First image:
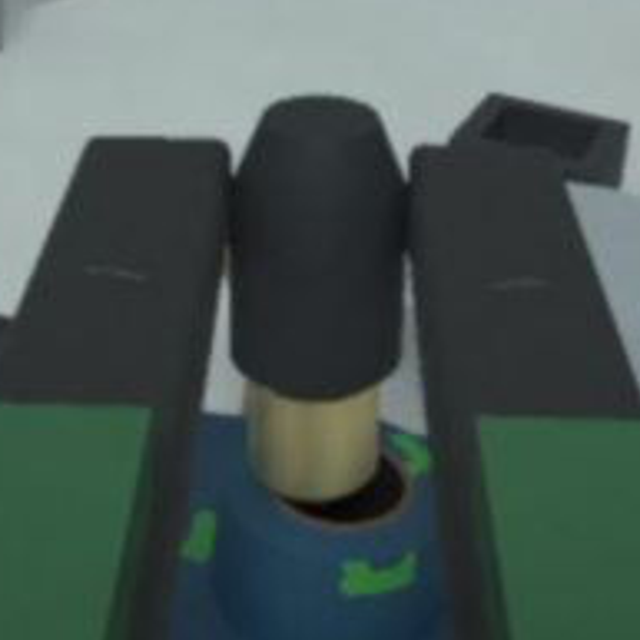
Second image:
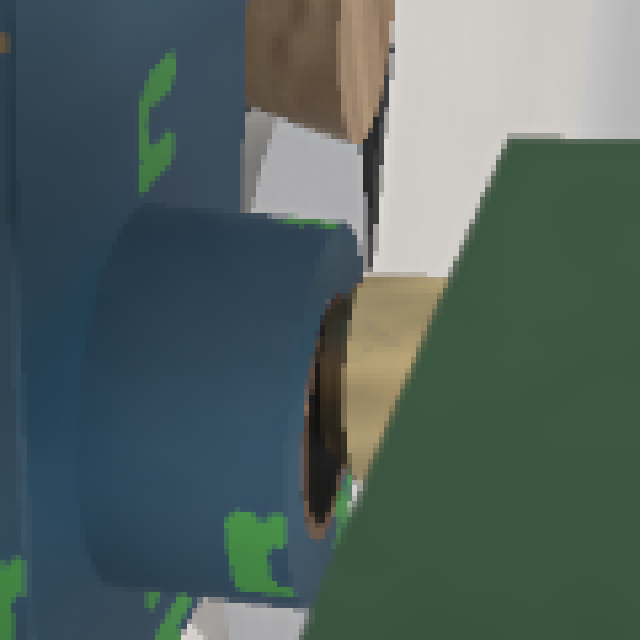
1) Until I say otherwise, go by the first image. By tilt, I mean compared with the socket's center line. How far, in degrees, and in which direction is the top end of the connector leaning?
3.5° to the left

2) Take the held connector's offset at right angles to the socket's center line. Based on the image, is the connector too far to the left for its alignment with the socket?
Yes

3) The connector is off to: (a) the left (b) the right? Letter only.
a
